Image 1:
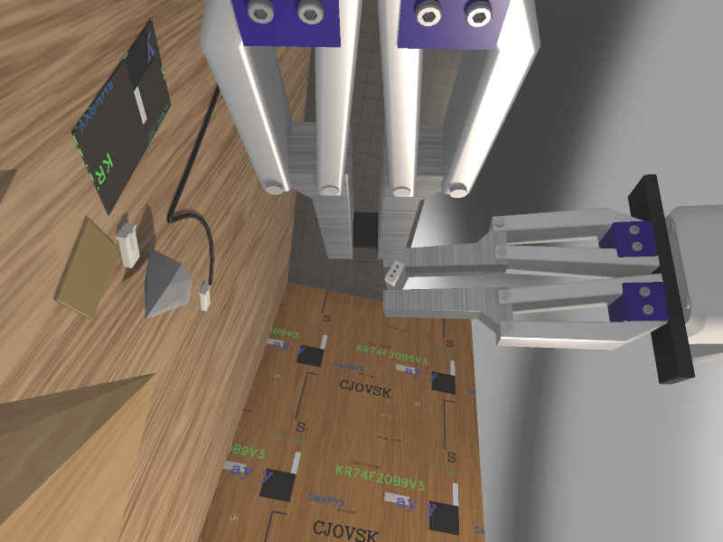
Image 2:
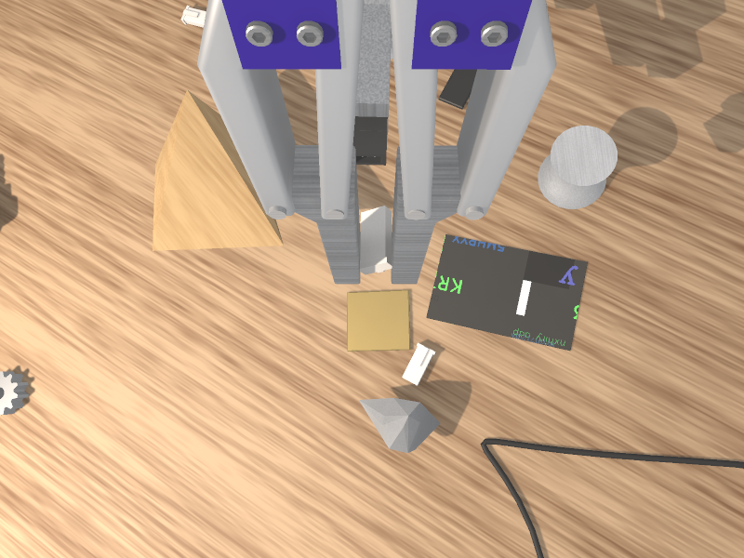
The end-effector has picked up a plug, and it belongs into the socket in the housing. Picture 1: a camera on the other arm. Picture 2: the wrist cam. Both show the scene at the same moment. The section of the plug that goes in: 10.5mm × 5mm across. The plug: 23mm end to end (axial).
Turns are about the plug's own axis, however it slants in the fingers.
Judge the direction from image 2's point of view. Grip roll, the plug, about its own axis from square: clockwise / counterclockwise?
counterclockwise

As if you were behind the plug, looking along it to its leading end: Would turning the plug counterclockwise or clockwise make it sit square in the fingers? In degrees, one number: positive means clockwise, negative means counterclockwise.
31

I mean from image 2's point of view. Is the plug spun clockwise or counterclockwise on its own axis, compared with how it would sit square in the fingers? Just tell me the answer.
counterclockwise
